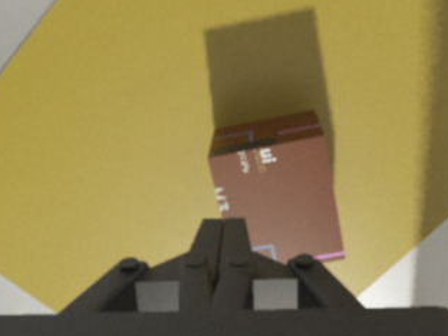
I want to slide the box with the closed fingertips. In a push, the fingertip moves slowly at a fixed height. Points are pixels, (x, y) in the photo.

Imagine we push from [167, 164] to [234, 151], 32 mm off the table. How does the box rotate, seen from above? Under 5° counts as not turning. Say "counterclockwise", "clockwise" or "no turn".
clockwise
